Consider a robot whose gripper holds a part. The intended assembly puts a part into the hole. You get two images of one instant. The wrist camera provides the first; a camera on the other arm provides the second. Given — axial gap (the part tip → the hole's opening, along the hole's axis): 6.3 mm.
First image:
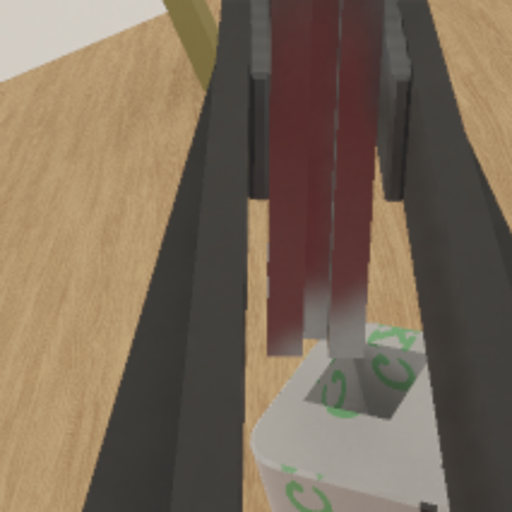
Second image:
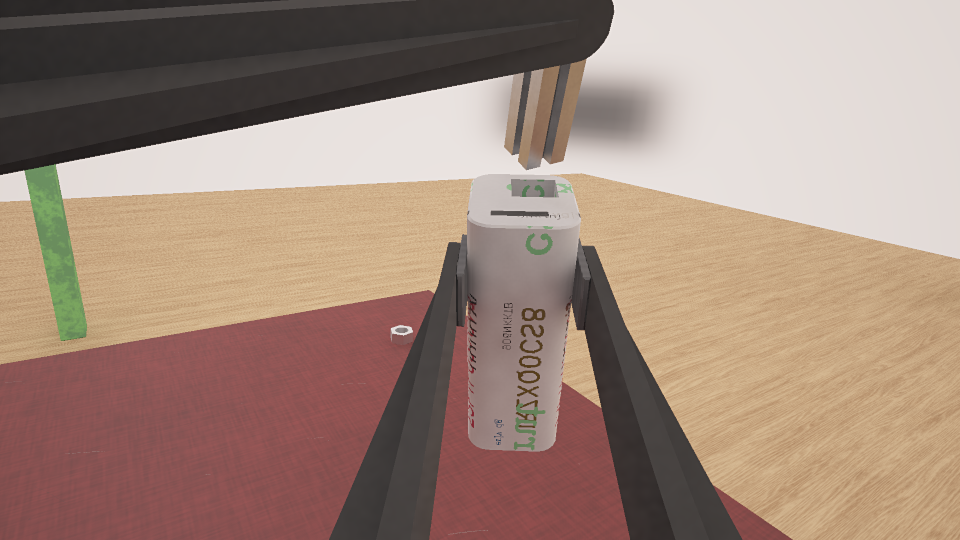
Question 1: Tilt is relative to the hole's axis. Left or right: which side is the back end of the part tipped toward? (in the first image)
Right

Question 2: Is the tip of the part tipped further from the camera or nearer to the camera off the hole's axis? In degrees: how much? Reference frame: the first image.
5 degrees further

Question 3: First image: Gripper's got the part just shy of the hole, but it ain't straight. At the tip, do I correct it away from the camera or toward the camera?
Toward

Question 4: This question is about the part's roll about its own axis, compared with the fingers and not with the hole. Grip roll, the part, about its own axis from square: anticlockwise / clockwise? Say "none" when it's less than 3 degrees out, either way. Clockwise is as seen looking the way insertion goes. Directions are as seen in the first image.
none

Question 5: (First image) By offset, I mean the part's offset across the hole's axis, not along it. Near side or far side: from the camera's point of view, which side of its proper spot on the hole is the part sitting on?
Far side

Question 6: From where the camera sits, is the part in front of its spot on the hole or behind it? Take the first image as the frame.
behind

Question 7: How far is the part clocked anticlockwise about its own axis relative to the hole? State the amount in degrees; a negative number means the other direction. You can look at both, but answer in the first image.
+31
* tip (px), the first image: (313, 325)
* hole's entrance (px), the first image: (367, 377)
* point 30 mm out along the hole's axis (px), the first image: (303, 138)
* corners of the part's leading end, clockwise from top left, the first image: (266, 295), (358, 296), (364, 358), (266, 356)
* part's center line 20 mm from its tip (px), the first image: (318, 168)
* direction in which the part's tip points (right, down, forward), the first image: [0.01, 0.87, 0.50]
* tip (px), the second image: (533, 154)
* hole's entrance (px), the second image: (534, 187)
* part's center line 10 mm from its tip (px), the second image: (540, 114)
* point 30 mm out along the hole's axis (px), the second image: (543, 47)
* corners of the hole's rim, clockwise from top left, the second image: (511, 179), (555, 179), (559, 197), (511, 196)
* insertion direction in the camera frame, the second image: [-0.01, 0.86, 0.52]
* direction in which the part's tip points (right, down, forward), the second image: [-0.08, 0.71, 0.70]
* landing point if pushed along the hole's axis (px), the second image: (531, 179)
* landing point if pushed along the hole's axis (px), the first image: (326, 371)

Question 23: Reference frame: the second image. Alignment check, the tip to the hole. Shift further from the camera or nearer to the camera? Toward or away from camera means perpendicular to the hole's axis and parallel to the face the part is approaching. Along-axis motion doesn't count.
nearer

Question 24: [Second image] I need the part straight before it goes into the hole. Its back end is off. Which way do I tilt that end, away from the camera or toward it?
Away from the camera.

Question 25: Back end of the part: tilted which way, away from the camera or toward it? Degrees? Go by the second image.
Toward the camera, 13°
